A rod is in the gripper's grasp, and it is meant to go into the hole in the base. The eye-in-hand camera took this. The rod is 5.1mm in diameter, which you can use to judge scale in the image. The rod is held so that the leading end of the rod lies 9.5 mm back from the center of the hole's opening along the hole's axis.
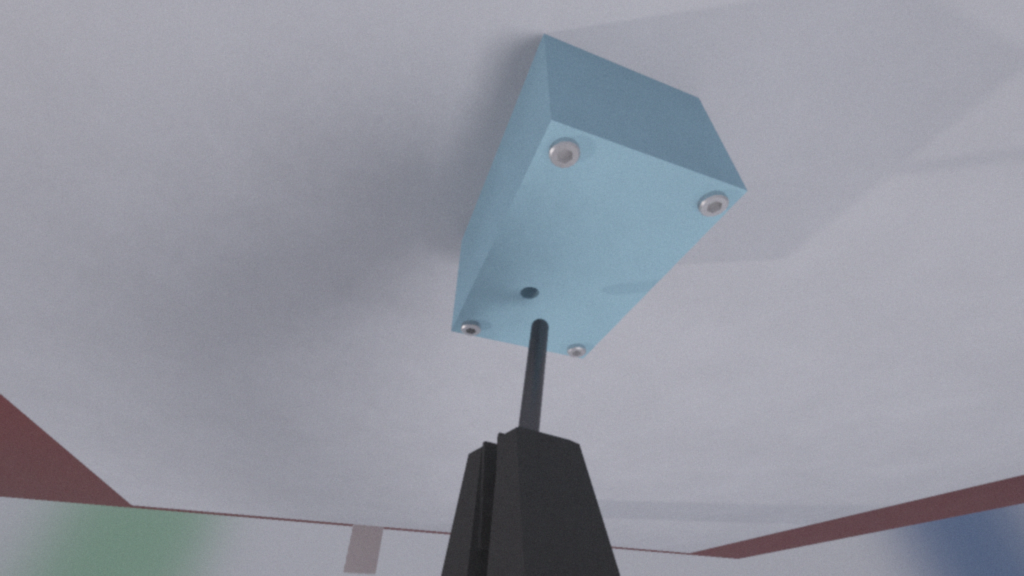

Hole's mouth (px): (529, 293)
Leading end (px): (540, 320)
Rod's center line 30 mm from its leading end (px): (530, 416)
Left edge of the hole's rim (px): (520, 293)
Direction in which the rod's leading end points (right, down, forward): [0.13, -0.71, 0.69]
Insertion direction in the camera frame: [0.01, -0.77, 0.64]
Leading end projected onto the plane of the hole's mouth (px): (539, 294)

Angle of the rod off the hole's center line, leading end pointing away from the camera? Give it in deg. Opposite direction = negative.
+5

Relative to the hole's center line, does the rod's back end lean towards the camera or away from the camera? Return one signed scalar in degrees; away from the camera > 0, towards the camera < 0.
-5

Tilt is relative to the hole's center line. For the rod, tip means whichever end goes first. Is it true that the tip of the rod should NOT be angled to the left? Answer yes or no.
no

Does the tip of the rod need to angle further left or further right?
Further left
